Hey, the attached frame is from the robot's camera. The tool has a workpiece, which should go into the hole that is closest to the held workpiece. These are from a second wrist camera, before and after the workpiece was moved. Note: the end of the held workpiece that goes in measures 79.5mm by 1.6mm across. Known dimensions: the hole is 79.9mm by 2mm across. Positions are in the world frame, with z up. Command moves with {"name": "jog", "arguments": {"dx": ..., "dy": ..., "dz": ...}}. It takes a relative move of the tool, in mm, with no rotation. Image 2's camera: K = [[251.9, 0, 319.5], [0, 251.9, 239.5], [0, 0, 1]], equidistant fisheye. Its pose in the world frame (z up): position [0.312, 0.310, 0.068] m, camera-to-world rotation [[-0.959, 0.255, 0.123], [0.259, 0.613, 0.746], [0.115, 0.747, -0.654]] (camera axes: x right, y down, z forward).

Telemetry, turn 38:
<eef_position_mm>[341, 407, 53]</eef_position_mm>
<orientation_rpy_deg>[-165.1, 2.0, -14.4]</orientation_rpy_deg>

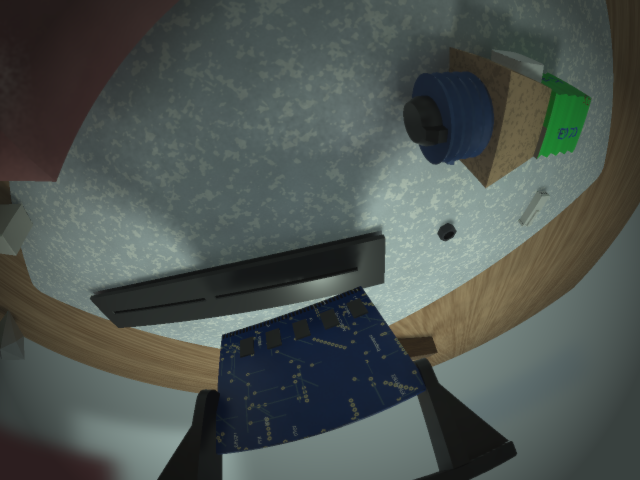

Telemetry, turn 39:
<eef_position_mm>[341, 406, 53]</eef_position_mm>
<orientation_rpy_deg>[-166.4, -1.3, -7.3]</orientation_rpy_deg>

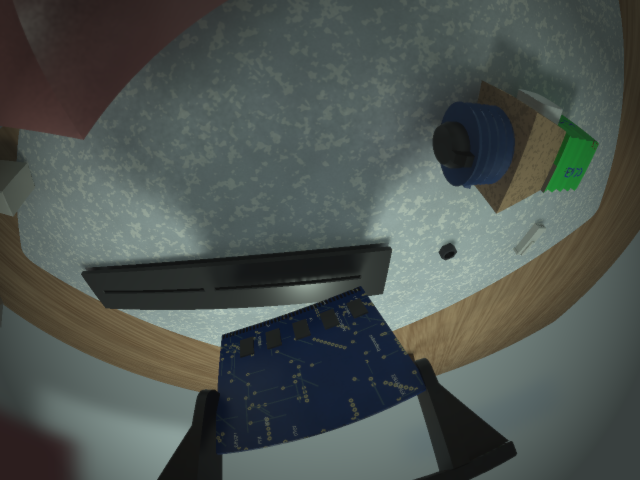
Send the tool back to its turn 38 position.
{"name": "jog", "arguments": {"dx": 0, "dy": 1, "dz": 0}}
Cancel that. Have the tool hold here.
{"name": "jog", "arguments": {"dx": 0, "dy": 0, "dz": 0}}
